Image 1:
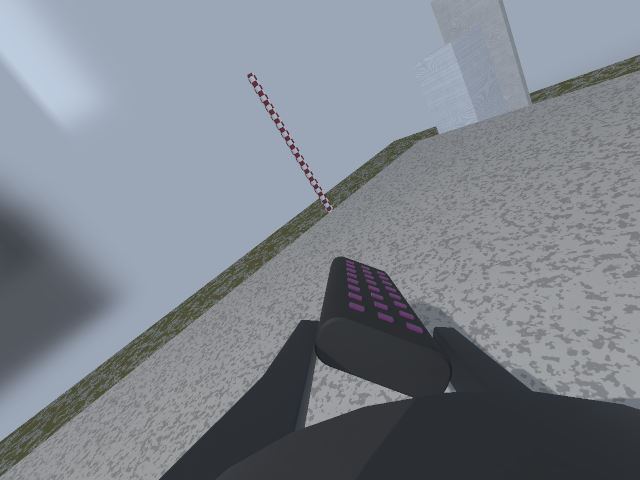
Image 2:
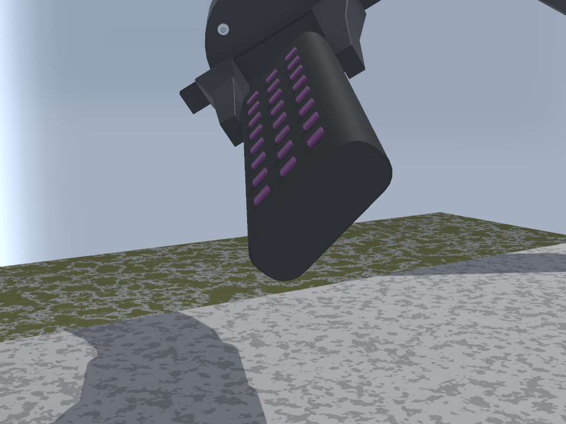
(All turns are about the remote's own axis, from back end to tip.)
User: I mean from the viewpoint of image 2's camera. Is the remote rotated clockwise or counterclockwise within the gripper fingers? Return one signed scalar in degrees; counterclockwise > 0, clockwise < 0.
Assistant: 18
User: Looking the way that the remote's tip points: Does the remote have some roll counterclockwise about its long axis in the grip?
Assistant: no
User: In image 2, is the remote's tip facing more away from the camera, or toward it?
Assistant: toward
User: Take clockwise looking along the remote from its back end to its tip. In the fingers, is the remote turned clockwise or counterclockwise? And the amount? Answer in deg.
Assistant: clockwise, 18°
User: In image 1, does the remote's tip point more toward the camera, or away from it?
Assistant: away
